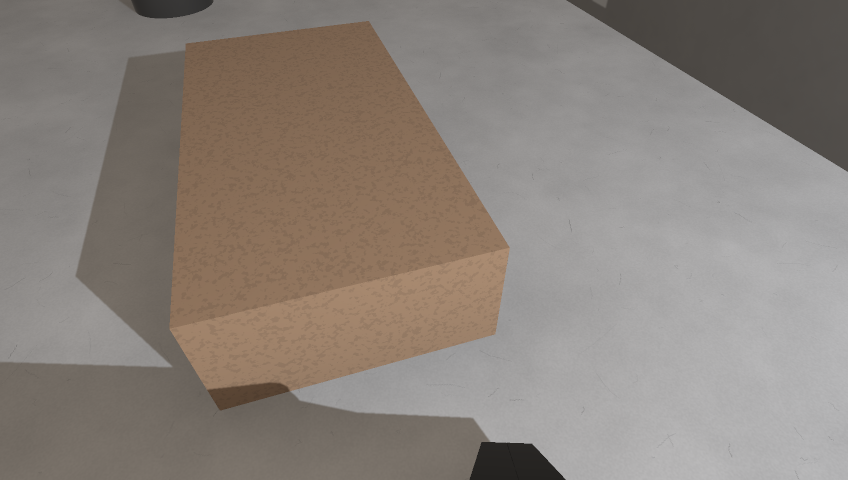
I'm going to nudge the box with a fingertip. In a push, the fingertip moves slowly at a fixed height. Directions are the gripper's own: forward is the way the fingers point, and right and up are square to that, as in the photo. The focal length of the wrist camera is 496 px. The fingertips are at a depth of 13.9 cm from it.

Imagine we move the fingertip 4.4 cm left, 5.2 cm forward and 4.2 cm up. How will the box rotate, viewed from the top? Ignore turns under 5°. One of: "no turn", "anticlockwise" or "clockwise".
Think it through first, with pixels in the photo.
The push goes from (505, 456) to (374, 273).
In the photo, it goes mostly up.
The center of mass is at (314, 164). Projected to the push's height, it's at (319, 191).
The push's line passes through the center of mass.
Pushing up, through the center of mass, slides it with almost no turn.
Answer: no turn

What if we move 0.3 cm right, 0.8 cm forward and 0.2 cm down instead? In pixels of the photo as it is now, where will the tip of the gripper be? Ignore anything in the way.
(510, 449)

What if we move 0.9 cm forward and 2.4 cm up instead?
(504, 363)
